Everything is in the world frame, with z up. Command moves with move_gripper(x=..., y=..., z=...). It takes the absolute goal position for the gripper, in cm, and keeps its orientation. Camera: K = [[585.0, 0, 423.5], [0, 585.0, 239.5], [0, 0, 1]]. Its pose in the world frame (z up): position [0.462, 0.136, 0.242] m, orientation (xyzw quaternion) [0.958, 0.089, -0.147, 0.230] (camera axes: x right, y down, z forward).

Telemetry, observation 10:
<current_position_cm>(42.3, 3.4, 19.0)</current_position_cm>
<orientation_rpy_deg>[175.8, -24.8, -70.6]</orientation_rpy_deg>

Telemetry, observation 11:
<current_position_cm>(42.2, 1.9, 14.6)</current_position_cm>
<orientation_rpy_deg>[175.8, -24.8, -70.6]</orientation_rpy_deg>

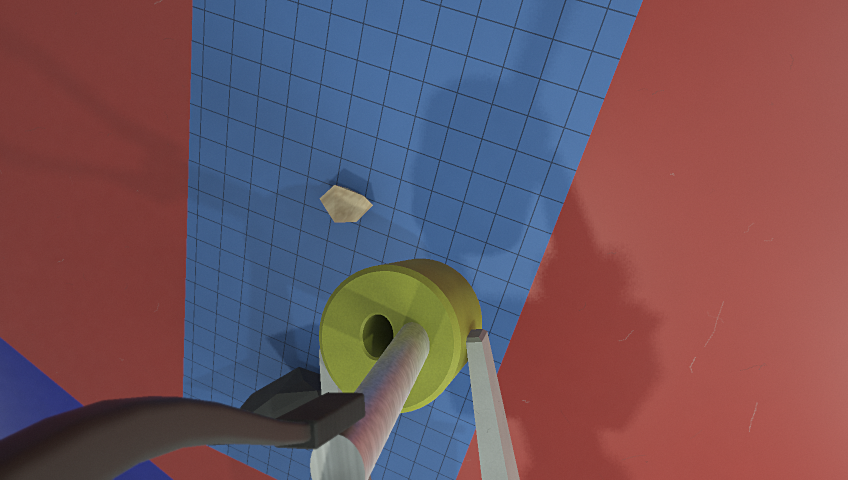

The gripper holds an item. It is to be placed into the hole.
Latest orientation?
[175.8, -24.8, -70.6]
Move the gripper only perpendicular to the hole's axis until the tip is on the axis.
move_gripper(x=40.6, y=1.7, z=14.7)
